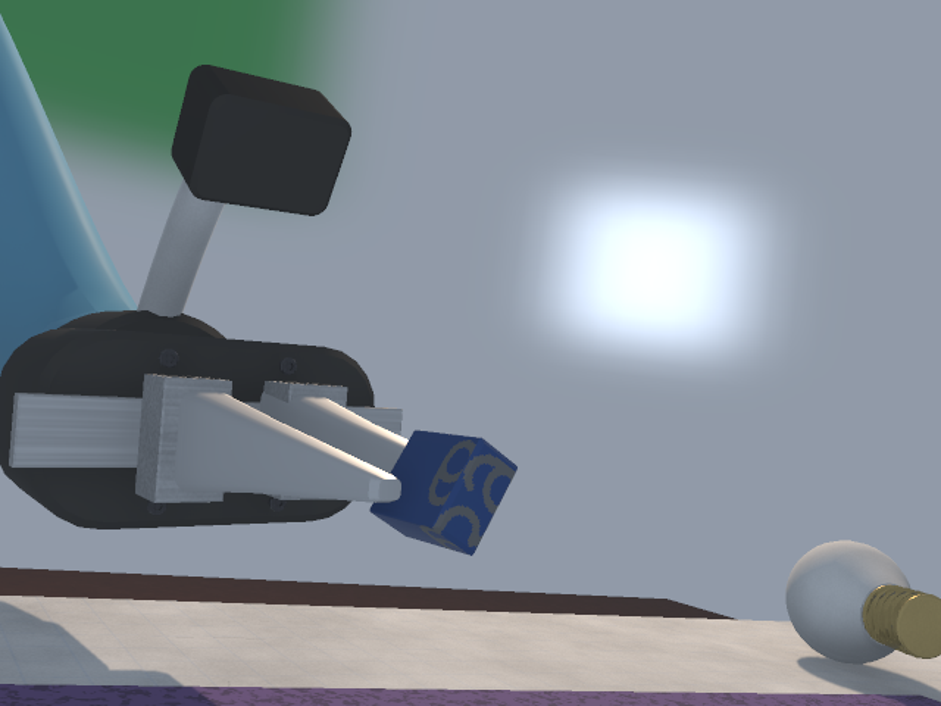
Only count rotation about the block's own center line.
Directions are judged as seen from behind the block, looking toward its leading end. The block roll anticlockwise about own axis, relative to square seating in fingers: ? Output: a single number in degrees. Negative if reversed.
+31
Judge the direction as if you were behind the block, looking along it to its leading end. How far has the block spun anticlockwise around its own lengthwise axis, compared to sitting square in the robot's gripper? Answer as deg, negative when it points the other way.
+31
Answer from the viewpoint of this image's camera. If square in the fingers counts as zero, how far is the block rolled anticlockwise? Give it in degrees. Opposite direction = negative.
-31
